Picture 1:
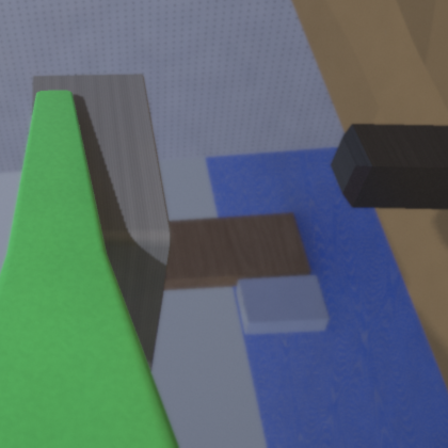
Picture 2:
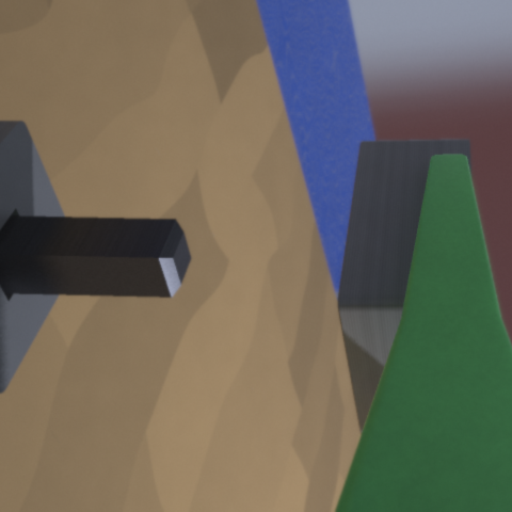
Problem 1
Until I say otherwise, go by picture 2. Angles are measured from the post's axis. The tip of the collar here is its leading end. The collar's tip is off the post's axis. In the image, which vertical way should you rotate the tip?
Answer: Up

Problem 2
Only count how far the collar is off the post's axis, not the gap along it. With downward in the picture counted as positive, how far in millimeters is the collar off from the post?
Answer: +5.5 mm

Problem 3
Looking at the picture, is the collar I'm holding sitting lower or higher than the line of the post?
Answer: lower

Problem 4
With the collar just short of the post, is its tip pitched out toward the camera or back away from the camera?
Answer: Back away from the camera

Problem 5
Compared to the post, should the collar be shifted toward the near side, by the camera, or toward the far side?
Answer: Toward the far side, 11.8 mm.

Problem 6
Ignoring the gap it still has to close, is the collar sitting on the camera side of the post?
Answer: Yes
